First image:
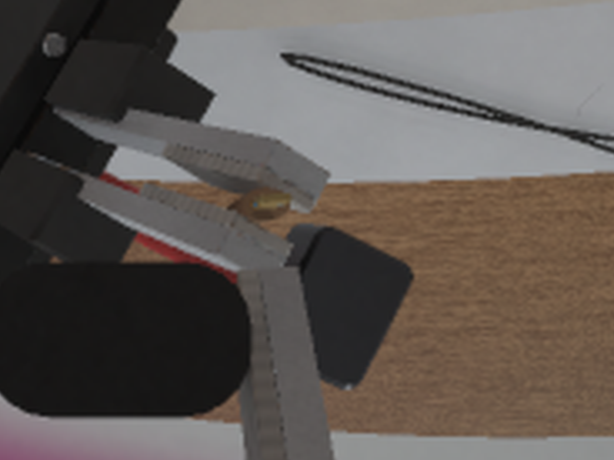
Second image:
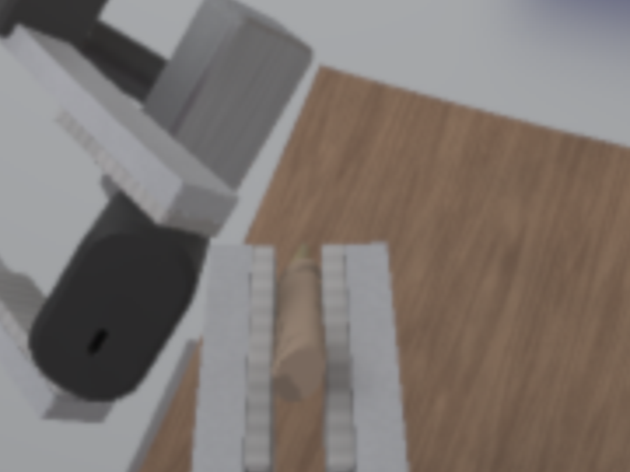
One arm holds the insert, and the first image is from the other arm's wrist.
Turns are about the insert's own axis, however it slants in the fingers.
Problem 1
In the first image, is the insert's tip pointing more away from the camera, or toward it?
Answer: Toward
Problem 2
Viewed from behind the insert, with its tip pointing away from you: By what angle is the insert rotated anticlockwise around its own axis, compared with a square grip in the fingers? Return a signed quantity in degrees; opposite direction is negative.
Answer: -28.8
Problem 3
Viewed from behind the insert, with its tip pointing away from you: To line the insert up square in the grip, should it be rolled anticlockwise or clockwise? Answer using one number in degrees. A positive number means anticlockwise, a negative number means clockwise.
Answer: 28.8
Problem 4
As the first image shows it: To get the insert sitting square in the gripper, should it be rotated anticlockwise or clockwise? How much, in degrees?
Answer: 28.8° clockwise
